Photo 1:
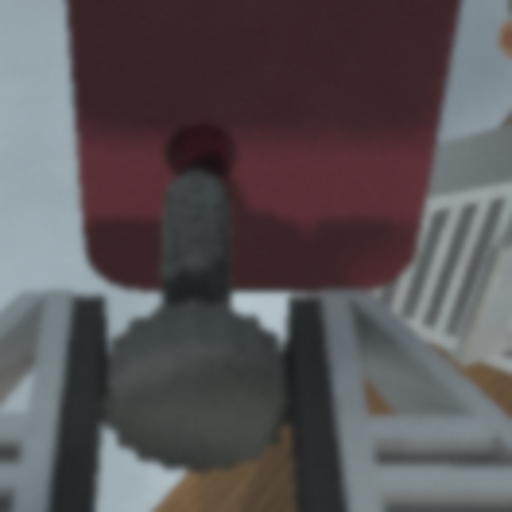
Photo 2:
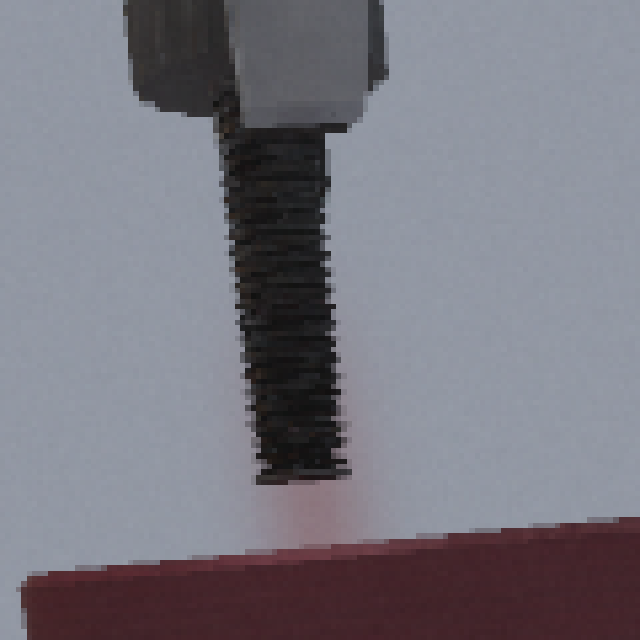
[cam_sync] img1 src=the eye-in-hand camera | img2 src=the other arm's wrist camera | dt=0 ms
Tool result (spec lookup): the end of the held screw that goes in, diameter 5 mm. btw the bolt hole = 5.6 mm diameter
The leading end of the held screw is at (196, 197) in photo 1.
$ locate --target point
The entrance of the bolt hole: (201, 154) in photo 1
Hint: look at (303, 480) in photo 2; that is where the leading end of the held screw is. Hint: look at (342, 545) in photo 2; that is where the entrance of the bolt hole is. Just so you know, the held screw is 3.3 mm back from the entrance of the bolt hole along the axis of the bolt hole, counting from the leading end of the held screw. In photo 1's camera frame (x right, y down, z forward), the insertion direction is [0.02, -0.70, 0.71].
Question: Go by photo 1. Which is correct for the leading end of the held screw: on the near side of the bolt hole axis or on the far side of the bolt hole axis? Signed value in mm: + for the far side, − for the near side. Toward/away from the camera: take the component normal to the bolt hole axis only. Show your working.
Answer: Photo 1: tip at (196, 197), bolt hole at (201, 154)
Photo 2: tip at (303, 480), bolt hole at (342, 545)
Let g be the gap along the axis, d the offset away from photo 1's camera, and s the offset to the right in photo 1
s ≈ -0.4 mm
In photo 1 it looks 3.2 mm out along the axis: 0.57 g + 0.82 d = 3.2
In photo 2 it looks 3.3 mm out along the axis: 1.0 g = 3.3
Solving: g = 3.3 mm, d = 1.6 mm
So: 1.6
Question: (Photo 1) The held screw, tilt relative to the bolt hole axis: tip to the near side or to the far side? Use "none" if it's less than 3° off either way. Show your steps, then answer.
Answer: If it were straight, the held screw would be seen about 37° from end-on
It's seen about 37° from end-on
Its rear end leans 37 - 37 = 0°
So: none
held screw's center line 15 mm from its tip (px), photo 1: (196, 335)
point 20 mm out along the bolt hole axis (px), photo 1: (202, 336)
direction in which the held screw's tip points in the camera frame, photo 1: [0.02, -0.70, 0.71]
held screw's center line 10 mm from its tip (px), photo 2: (281, 267)
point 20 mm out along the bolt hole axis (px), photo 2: (299, 113)
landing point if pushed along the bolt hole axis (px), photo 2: (310, 548)
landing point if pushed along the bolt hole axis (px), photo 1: (196, 171)
